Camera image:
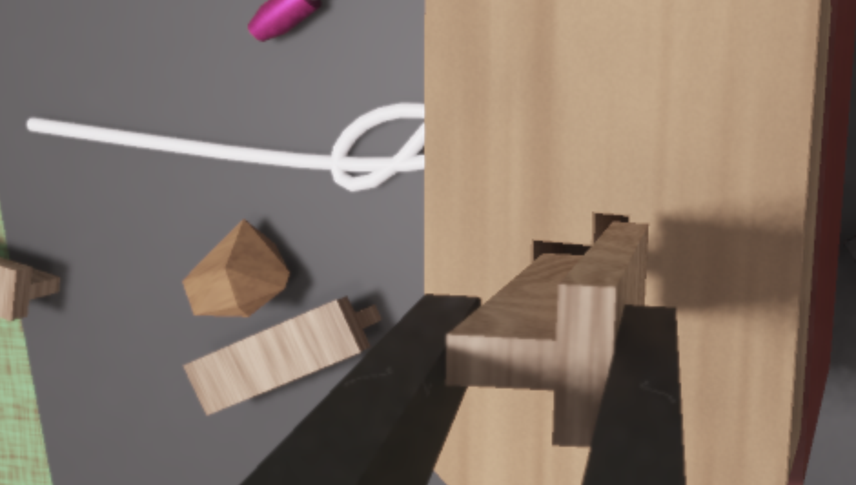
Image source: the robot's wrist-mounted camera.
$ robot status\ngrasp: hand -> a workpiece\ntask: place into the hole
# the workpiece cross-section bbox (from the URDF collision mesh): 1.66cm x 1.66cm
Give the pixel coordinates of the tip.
(594, 272)

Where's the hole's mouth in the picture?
(579, 260)

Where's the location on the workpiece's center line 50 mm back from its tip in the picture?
(541, 347)

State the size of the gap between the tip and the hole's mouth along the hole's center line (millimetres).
11.6 mm

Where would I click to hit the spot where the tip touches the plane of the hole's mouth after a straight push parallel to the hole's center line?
(615, 258)

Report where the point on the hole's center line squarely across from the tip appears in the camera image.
(556, 274)

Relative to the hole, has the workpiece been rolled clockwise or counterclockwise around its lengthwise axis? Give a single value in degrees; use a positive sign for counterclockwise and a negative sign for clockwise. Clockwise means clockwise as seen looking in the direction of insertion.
0

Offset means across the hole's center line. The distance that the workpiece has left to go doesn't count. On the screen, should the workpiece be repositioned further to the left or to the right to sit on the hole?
It should be repositioned further to the left.

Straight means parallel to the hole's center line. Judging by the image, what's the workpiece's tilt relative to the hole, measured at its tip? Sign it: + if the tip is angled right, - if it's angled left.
-11°

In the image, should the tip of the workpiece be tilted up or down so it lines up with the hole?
up

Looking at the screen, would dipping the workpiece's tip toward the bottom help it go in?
No
